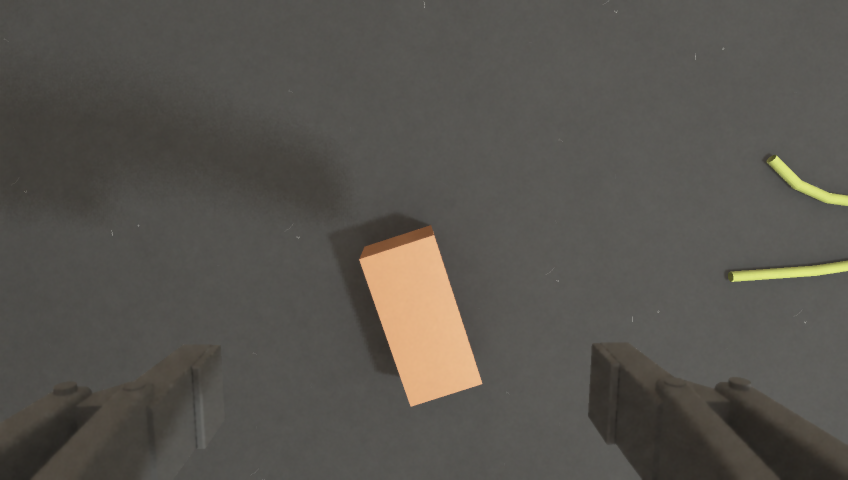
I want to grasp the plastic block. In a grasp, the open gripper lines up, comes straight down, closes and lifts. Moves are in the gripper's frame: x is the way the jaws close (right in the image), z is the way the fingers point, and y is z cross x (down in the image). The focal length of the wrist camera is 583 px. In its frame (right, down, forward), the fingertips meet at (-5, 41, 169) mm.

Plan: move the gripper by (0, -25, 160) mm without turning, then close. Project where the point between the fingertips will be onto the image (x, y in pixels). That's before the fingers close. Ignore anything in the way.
(408, 223)

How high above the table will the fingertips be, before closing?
22 mm

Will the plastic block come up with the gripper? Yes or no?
No

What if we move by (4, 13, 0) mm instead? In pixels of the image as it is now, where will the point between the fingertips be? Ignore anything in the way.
(422, 422)

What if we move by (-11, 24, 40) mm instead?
(377, 400)

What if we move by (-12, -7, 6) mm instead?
(365, 352)

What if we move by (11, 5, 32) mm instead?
(438, 358)

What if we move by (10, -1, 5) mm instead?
(442, 369)

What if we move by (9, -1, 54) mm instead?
(431, 321)

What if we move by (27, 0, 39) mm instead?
(484, 336)

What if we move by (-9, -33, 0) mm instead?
(374, 270)
